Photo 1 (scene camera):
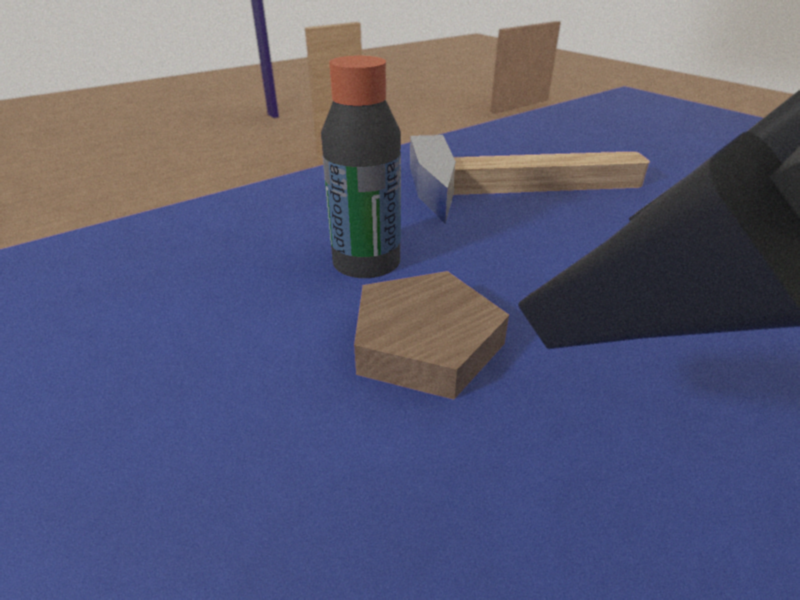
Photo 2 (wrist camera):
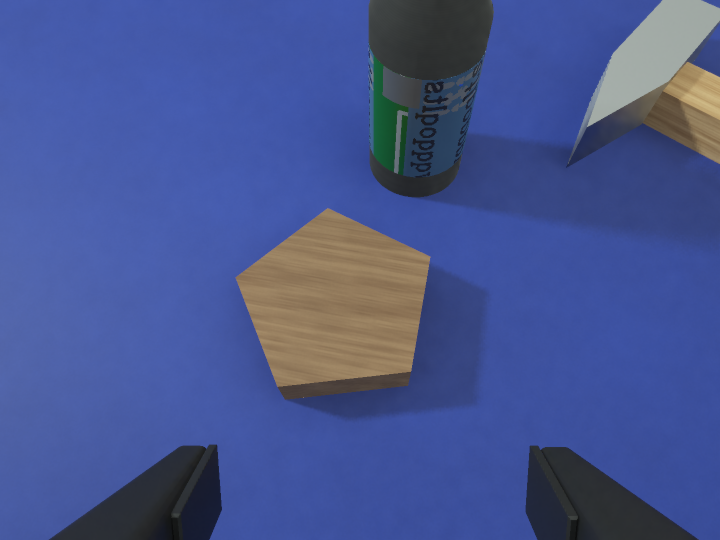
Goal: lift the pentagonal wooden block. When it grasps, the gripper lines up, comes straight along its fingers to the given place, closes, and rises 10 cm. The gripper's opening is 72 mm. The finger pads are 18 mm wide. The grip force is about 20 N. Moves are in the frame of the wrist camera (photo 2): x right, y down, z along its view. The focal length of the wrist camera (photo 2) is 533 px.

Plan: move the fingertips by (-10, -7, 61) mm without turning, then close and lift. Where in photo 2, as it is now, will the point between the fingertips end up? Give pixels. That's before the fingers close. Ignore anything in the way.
(339, 390)

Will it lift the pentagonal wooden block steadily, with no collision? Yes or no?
No

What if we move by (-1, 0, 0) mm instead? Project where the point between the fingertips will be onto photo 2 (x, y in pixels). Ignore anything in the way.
(366, 477)

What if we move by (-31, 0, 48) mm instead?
(273, 420)
